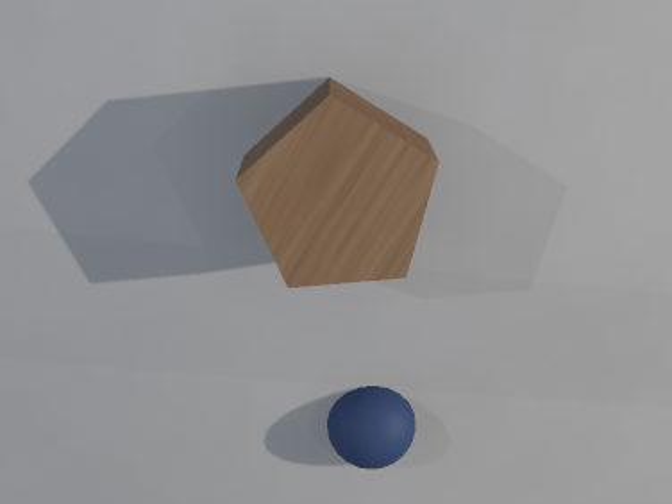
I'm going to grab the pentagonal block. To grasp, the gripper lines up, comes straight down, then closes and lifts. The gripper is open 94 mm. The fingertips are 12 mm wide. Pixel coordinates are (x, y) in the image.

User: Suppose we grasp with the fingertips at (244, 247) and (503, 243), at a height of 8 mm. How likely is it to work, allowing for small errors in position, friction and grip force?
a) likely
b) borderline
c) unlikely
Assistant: a
